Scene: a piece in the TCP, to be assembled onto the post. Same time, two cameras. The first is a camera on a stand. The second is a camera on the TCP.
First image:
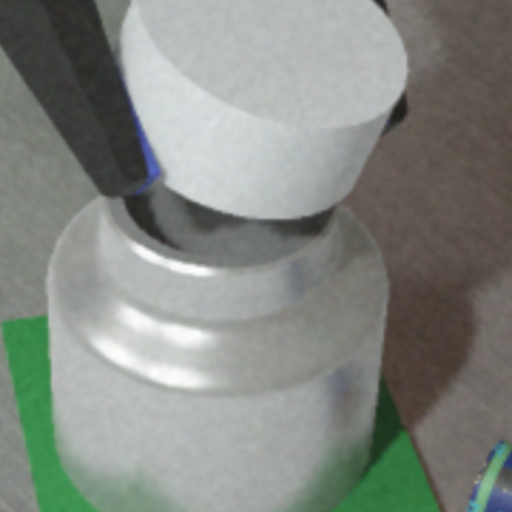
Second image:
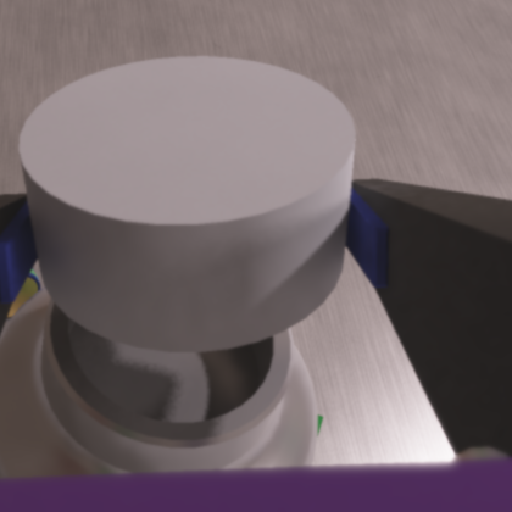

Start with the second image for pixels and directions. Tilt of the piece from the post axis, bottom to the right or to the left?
right
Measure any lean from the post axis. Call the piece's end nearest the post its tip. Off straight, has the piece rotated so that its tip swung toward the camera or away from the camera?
Toward the camera
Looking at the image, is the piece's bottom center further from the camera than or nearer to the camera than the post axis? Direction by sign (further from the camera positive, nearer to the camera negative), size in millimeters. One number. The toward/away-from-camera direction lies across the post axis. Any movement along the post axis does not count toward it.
3.4
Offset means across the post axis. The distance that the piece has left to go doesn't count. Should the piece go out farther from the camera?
No
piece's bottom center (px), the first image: (233, 120)
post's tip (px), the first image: (220, 191)
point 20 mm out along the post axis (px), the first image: (222, 116)
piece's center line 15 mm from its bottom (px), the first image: (257, 65)
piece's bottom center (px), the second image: (191, 246)
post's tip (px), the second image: (172, 329)
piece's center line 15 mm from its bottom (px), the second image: (188, 177)
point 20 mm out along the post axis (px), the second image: (191, 265)
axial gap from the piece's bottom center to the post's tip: 21.2 mm
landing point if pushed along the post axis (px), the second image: (172, 314)
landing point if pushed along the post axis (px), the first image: (230, 200)
